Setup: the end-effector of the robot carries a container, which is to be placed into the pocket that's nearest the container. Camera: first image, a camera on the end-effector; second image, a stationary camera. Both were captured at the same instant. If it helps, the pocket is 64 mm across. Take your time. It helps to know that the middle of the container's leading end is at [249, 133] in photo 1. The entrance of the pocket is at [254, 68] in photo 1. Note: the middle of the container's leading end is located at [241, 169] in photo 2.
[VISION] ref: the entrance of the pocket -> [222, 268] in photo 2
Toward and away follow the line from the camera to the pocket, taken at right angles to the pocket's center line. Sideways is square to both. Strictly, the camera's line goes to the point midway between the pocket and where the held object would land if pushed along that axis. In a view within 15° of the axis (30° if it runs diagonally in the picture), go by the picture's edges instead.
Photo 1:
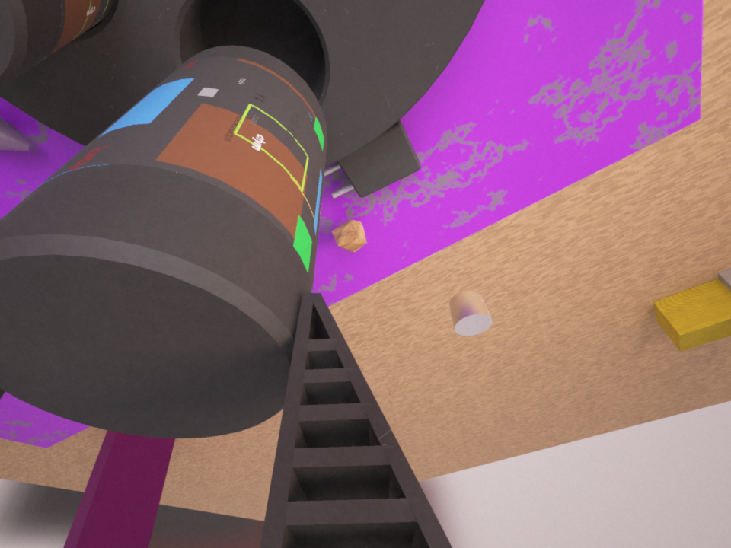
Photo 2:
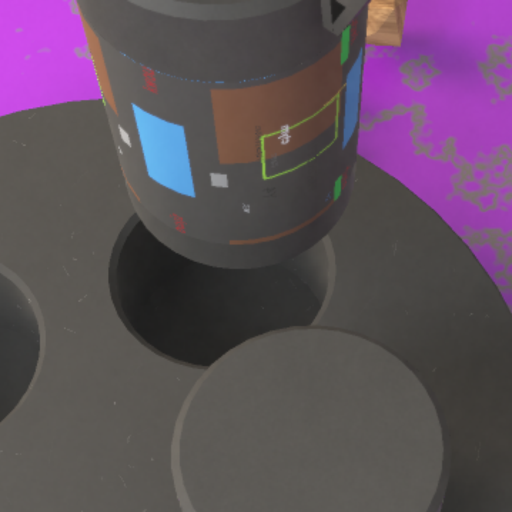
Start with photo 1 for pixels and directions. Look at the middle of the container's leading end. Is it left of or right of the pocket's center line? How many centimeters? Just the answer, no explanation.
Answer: right, 0.50 cm
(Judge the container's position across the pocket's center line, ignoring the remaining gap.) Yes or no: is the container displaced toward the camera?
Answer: No
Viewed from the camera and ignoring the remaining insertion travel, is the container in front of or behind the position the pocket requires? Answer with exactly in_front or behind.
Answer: behind
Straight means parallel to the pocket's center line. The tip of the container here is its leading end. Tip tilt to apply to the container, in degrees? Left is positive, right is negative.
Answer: +5°
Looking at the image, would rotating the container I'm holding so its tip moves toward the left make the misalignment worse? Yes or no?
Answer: No
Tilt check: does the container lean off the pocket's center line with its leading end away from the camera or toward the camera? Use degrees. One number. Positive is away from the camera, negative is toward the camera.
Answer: 1
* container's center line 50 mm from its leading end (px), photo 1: [217, 201]
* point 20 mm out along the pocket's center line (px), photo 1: [249, 85]
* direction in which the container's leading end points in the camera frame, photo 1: [-0.01, -0.68, 0.73]
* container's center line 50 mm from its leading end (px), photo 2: [231, 61]
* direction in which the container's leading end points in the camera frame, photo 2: [-0.06, 0.38, 0.92]
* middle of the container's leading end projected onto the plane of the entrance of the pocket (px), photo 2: [248, 243]
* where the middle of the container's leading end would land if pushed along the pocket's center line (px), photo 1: [259, 94]
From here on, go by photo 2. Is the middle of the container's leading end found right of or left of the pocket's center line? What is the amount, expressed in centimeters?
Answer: right, 0.86 cm
